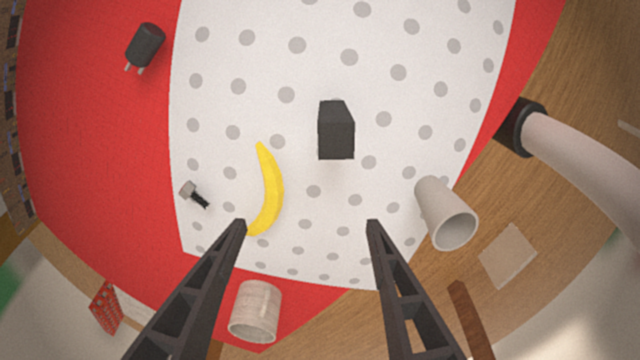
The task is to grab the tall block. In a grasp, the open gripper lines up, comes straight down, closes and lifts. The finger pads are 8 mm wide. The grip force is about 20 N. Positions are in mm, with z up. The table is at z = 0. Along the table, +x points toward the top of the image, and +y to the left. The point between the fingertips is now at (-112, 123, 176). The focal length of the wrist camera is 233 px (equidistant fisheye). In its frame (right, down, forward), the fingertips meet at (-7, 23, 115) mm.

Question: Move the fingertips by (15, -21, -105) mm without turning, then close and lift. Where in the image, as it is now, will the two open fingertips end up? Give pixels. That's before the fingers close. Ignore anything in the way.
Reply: (302, 134) and (372, 134)

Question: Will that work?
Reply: Yes

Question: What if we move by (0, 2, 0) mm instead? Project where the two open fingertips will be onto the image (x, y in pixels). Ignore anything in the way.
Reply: (243, 224) and (362, 225)

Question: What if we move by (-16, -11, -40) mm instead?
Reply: (281, 205) and (370, 204)

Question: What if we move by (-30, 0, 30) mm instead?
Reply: (245, 303) and (365, 307)

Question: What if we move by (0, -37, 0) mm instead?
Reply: (317, 226) and (431, 222)

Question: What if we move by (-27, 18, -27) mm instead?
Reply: (239, 229) and (327, 231)

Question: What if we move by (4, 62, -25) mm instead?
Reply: (172, 190) and (255, 191)

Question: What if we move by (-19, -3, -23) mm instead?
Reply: (265, 225) and (361, 225)

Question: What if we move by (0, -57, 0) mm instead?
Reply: (358, 226) and (462, 220)
